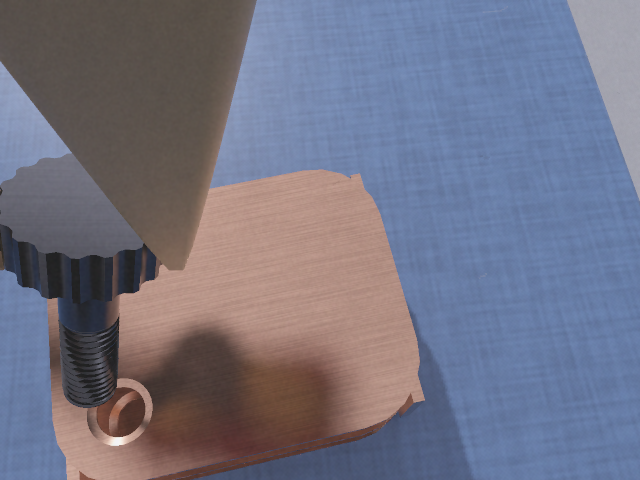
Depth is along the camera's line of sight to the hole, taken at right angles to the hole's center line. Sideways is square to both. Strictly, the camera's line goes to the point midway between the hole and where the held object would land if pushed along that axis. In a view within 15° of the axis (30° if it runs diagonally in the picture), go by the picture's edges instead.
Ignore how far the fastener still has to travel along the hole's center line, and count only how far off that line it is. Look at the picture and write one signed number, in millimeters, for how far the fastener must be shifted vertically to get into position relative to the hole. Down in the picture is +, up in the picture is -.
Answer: +2 mm

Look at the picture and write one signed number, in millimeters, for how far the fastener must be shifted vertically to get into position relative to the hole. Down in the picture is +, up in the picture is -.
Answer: +2 mm

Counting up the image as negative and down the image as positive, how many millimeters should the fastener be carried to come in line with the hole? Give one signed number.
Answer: +2 mm

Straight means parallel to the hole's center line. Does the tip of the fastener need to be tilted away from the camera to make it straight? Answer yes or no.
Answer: no

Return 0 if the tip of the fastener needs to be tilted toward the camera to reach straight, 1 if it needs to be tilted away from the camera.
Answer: 0

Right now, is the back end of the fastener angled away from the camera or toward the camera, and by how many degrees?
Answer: Toward the camera, 3 degrees

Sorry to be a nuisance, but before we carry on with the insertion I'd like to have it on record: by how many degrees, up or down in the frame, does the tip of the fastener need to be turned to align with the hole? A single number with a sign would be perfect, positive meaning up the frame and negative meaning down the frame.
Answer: +29°

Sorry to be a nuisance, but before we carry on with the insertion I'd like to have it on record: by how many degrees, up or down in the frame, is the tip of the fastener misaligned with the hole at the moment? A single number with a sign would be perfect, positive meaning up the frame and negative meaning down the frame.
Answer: -29°

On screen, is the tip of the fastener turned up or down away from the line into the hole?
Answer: down

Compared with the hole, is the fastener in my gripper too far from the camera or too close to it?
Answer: It's too far from the camera.
